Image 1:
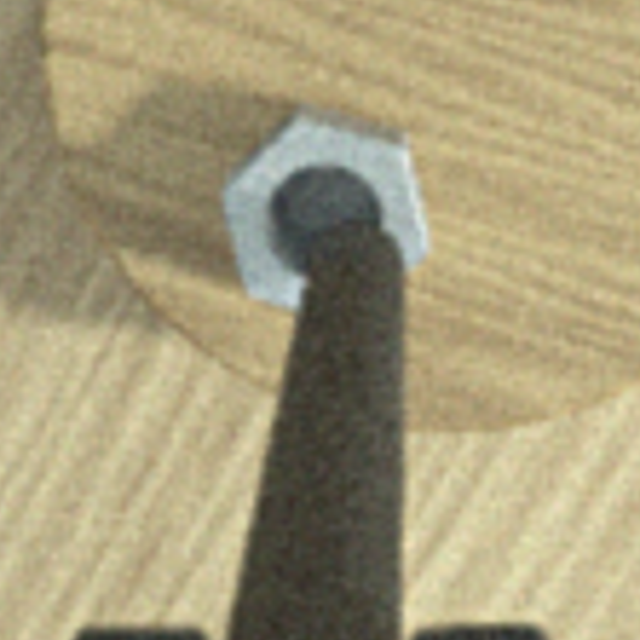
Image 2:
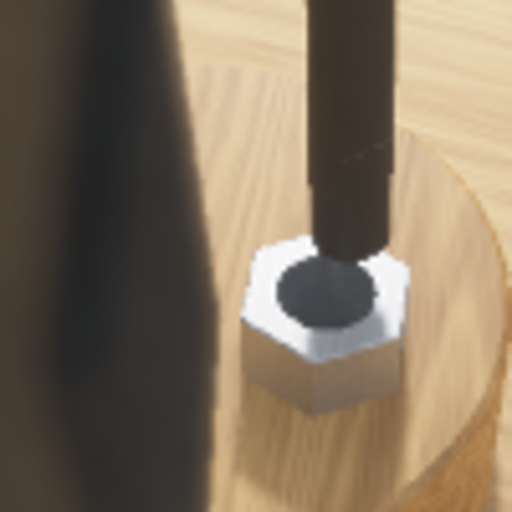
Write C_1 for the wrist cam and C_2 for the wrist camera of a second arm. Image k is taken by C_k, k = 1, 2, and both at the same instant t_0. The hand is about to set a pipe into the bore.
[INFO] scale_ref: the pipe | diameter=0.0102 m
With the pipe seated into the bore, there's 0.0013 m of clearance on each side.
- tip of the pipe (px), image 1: (356, 268)
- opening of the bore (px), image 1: (323, 223)
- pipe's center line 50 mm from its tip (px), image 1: (343, 387)
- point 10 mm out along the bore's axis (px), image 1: (319, 242)
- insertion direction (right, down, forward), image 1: [-0.01, -0.18, 0.98]
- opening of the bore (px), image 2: (326, 291)
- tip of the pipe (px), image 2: (350, 232)
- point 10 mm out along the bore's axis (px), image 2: (328, 238)
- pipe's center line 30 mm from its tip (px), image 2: (351, 54)
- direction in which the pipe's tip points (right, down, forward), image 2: [-0.02, 0.55, 0.83]
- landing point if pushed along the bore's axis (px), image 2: (348, 267)
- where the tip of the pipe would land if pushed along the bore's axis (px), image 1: (358, 255)
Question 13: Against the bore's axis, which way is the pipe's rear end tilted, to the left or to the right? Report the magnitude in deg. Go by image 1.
right, 1°
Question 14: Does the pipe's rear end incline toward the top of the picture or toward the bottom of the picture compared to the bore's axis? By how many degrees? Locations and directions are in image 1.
up, 1°
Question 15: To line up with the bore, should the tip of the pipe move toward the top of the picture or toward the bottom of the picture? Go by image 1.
up
